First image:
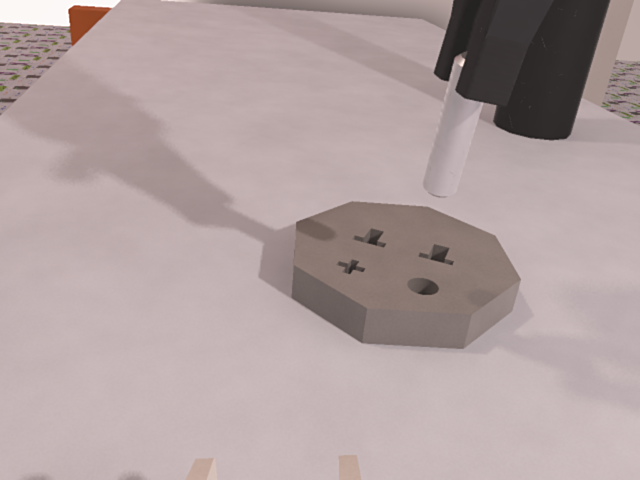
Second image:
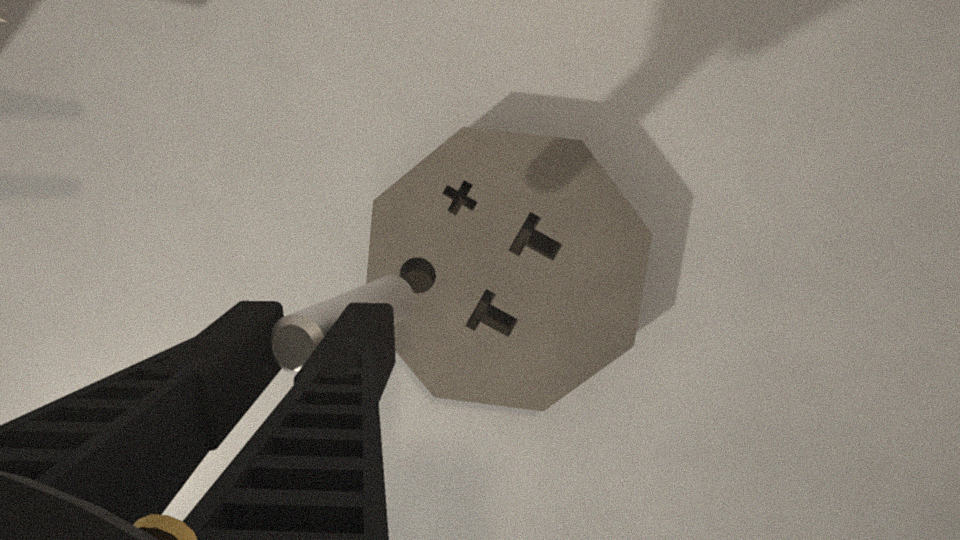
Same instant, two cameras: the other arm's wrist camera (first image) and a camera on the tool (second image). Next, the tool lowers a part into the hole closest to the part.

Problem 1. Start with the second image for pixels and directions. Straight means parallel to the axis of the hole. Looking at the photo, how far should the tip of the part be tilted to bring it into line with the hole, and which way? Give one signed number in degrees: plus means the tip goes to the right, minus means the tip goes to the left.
-12°
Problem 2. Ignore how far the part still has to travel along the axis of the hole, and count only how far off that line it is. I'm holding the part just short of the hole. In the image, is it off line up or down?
up
